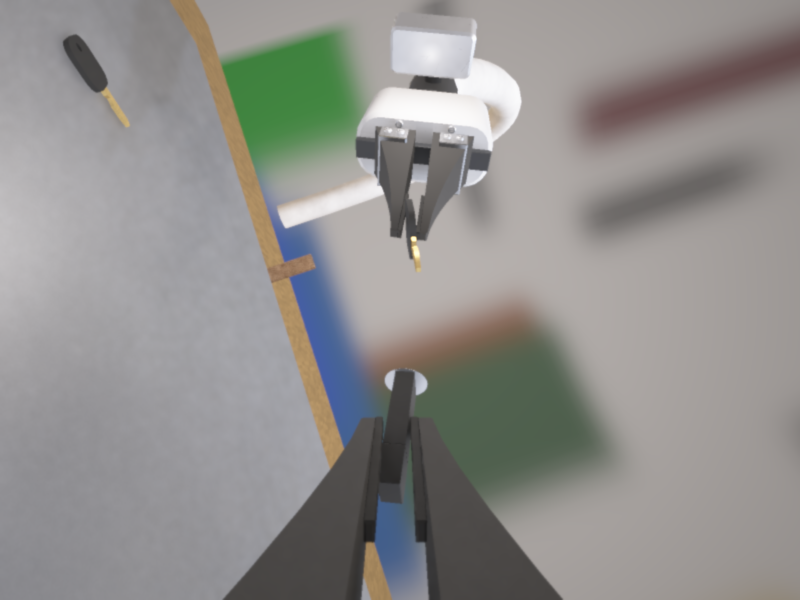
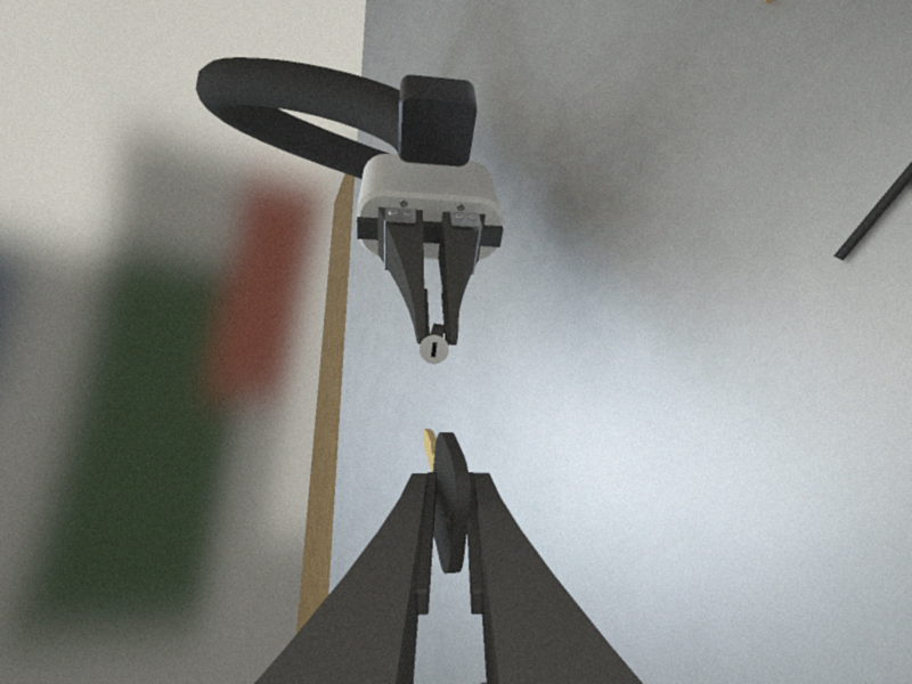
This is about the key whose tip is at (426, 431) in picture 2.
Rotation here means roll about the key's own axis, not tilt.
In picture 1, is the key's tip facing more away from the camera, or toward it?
toward
